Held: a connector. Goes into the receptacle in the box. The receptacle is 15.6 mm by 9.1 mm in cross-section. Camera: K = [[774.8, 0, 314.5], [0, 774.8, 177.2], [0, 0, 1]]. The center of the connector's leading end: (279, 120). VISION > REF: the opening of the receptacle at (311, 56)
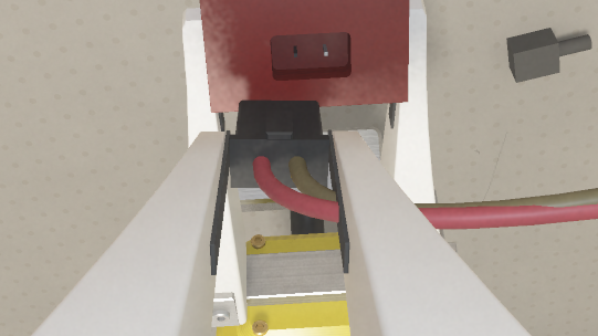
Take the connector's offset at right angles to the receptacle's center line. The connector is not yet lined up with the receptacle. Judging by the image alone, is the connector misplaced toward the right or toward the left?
Toward the left
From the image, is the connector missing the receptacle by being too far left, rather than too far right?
Yes
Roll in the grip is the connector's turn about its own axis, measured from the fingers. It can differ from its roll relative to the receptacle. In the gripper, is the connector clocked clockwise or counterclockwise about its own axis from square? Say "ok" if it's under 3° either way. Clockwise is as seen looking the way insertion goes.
ok
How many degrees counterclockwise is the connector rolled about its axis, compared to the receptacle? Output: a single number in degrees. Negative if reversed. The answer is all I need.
-4
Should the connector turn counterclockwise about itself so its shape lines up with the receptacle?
yes
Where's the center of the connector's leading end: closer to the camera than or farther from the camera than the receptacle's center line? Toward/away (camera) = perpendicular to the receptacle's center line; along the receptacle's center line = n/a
farther
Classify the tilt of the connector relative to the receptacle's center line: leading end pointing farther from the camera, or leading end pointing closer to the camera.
closer
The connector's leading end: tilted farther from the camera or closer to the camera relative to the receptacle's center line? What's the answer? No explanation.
closer
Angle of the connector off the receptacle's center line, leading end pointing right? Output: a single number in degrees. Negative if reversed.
0
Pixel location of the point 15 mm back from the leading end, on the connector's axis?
(279, 154)
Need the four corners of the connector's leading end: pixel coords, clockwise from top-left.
(238, 99), (319, 100), (317, 141), (239, 141)
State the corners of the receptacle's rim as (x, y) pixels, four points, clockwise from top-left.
(269, 35), (350, 31), (351, 77), (272, 81)
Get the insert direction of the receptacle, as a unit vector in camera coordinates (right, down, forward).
[-0.05, -0.42, 0.91]
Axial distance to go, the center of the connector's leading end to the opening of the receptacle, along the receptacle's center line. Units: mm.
10 mm
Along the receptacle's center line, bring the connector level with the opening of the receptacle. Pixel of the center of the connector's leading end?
(278, 103)
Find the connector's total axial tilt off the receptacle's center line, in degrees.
2°
